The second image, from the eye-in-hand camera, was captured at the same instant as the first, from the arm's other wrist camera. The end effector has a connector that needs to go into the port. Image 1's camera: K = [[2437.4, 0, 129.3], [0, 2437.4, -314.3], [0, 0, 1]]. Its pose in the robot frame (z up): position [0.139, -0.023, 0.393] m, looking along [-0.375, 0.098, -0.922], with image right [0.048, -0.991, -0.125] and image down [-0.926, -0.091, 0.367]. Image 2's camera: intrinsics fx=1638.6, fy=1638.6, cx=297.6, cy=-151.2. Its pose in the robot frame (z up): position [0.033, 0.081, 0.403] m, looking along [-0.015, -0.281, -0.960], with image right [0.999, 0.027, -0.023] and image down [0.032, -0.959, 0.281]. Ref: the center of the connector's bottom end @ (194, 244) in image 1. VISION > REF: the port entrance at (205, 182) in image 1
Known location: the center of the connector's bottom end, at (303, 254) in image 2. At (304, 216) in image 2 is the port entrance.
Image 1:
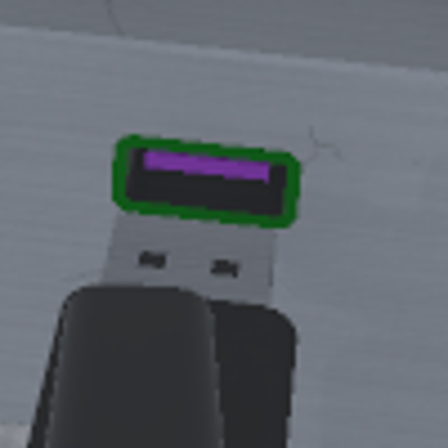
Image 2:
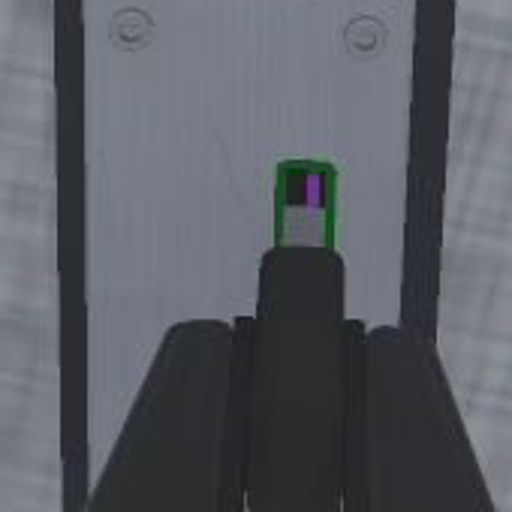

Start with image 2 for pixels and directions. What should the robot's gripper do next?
It's lined up and straight, so guide it straight in.
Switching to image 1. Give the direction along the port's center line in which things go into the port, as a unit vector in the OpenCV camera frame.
[0.13, -0.37, 0.92]
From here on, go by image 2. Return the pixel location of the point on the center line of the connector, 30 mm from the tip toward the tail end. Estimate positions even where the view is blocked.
(296, 419)
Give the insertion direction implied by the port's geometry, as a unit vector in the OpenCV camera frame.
[0.02, -0.28, 0.96]
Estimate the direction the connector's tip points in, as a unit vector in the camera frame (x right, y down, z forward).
[0.02, -0.28, 0.96]
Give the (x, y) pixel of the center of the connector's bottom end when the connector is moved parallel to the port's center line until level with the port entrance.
(304, 216)
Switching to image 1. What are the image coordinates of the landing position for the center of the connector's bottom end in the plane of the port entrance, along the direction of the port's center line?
(205, 182)
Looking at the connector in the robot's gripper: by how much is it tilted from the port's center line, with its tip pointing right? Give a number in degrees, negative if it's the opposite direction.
0.0
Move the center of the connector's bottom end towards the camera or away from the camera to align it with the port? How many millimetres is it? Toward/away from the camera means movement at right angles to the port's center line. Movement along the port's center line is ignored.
0.0 mm
